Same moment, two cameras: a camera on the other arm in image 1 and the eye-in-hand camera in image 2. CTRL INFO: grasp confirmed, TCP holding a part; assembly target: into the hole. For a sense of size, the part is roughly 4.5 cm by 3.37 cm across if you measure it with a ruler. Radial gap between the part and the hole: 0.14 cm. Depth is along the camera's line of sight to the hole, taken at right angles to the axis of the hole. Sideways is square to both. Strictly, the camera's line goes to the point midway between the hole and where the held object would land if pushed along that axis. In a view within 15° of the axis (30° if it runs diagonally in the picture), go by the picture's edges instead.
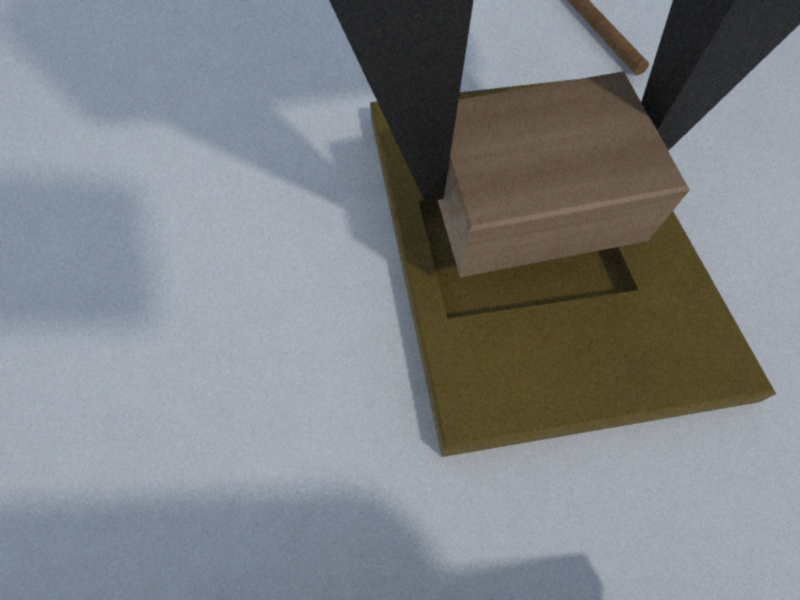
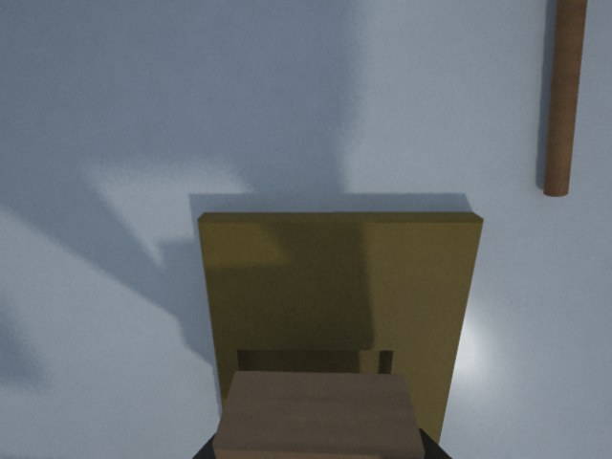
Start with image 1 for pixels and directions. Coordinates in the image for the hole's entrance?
(522, 242)
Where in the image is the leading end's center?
(531, 201)
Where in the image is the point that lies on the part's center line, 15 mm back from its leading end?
(546, 160)
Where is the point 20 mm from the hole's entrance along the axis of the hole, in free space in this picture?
(542, 190)
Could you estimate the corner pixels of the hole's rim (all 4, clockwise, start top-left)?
(418, 200), (586, 178), (638, 290), (447, 318)
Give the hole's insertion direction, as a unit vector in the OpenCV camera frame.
[0.00, 0.49, 0.87]
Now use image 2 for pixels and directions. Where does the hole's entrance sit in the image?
(314, 395)
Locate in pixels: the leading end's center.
(319, 412)
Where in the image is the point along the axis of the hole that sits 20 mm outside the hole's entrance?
(315, 457)
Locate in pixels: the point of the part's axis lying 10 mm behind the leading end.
(318, 448)
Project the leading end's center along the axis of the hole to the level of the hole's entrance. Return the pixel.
(318, 384)
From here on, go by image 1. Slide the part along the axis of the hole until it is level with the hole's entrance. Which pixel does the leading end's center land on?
(522, 227)
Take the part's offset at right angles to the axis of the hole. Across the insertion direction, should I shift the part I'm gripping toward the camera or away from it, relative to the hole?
I should shift it toward the camera.
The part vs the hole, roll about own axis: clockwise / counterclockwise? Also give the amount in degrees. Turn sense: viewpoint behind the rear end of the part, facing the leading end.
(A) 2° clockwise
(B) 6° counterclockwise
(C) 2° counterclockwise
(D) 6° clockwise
C
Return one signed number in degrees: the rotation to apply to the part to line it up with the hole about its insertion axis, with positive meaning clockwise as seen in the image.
2
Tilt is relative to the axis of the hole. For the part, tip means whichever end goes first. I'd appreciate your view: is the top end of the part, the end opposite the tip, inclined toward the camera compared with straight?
Yes
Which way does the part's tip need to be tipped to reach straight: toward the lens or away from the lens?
Toward the lens, by 5°.
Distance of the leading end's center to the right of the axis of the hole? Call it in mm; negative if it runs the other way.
-1
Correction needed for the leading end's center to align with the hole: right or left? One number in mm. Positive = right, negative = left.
1
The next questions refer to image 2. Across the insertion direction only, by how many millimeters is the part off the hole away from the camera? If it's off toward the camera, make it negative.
-5 mm
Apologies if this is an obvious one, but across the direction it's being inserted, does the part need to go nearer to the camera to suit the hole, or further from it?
further
